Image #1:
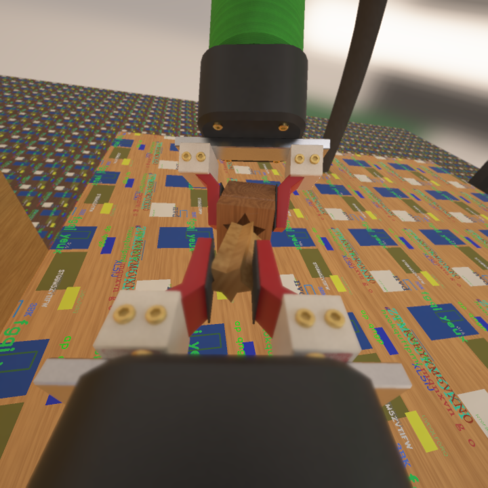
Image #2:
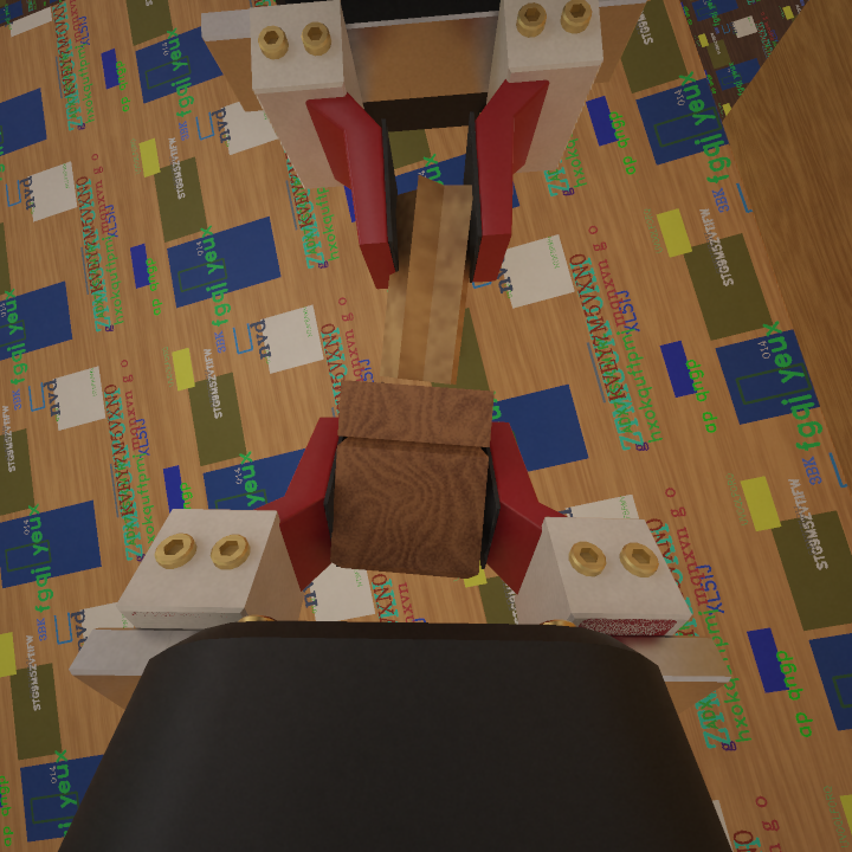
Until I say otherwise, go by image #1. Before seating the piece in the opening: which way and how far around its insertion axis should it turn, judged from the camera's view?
counterclockwise 26°
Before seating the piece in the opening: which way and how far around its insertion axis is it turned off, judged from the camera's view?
clockwise 26°
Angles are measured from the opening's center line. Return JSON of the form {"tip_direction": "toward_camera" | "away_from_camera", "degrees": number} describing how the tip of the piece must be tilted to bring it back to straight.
{"tip_direction": "toward_camera", "degrees": 3}
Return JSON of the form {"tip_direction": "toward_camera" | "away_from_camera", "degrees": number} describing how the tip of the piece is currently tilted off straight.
{"tip_direction": "away_from_camera", "degrees": 3}
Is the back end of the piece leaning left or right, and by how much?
Left, 3°
